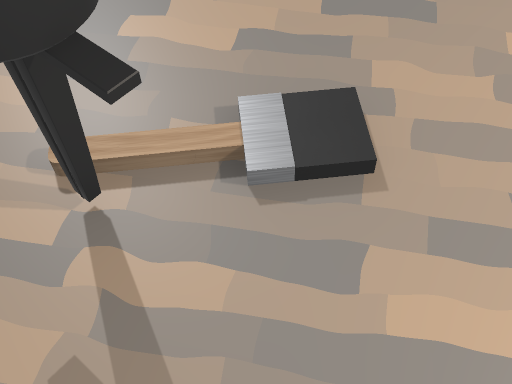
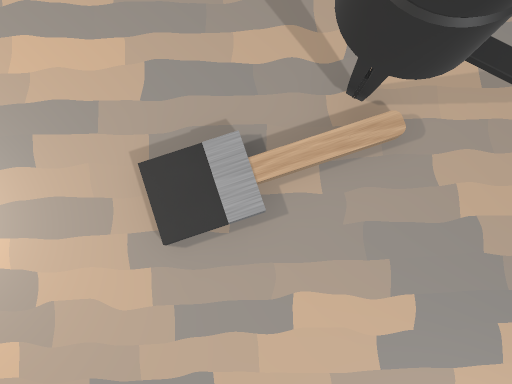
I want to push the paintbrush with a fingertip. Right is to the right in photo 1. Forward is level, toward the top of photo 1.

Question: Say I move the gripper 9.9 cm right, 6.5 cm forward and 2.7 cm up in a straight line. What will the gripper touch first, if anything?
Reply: Nothing
